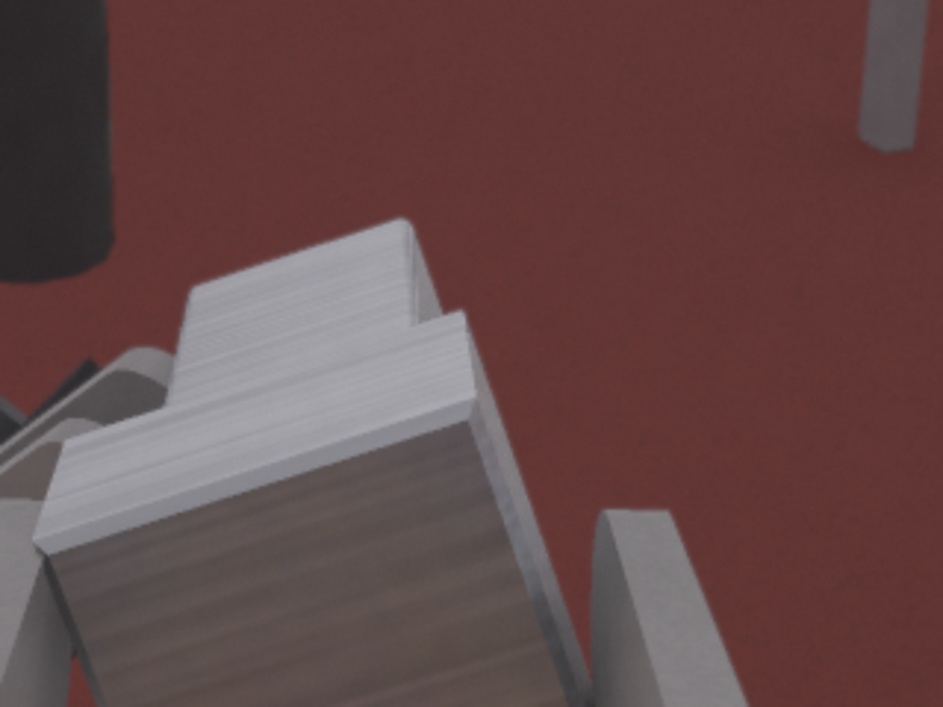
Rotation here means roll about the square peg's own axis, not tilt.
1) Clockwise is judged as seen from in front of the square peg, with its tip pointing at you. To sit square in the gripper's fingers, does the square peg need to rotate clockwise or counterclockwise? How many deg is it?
20° counterclockwise

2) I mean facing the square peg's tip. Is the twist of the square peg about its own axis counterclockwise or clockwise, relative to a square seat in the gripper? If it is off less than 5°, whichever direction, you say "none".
clockwise

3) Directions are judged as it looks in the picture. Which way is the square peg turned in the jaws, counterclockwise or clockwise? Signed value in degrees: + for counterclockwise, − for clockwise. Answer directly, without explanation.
20
